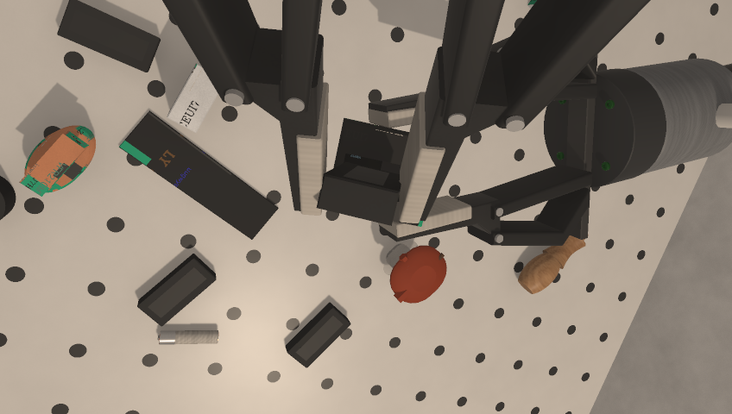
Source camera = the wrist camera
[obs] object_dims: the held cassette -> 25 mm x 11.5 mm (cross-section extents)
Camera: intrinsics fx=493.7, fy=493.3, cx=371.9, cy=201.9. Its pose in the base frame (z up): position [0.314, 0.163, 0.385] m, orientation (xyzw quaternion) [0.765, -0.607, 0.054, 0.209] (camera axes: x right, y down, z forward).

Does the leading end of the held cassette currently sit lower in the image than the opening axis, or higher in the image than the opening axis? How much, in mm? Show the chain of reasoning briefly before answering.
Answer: Tip at (371, 181), opening at (374, 178)
Gap along the axis ≈ 6.2 mm
Pushed straight in, it lands at (370, 179)
Its miss has a component of 0.9 px toward the bottom of the picture
Scale that way ≈ 2.25 px/mm
Offset = 0.9 / 2.25 = 0.4 mm
Final answer: 0.4 mm lower

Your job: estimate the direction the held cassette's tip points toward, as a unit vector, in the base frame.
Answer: [0.00, -0.43, -0.90]

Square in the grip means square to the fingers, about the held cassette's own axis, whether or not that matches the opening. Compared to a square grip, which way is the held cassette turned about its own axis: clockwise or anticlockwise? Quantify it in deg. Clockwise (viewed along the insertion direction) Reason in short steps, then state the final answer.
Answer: Across its tip, its midline runs from (344, 175) to (398, 187)
Square in the fingers, that would run from (344, 178) to (399, 184)
So it's rolled about 8° clockwise
Final answer: 8° clockwise

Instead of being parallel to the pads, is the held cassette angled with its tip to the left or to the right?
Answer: right

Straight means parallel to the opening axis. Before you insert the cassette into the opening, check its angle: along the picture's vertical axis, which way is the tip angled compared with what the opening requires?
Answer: Down

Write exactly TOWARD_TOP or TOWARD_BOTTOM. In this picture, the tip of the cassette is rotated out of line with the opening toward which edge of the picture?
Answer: TOWARD_BOTTOM

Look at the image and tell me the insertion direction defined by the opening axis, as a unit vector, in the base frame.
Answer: [0.00, -0.29, -0.96]

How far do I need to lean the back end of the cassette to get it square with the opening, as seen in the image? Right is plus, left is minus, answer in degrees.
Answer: 8°

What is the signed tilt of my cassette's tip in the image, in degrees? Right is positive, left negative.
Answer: 8°

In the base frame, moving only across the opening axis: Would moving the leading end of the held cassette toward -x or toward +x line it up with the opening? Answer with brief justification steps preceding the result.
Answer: Move to the right ≈ 1.8 mm, along [0.26, -0.92, 0.28]
Move toward the bottom of the picture ≈ -0.4 mm, along [-0.97, -0.25, 0.08]
x: 1.8 × 0.26 + -0.4 × -0.97 = 0.9 mm
Final answer: +x
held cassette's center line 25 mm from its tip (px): (366, 188)
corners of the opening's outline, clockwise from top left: (345, 153), (411, 167), (403, 202), (338, 189)
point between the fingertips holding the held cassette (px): (361, 192)
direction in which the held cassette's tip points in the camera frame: [0.08, -0.15, 0.99]
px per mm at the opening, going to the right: 2.3
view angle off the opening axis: 9°
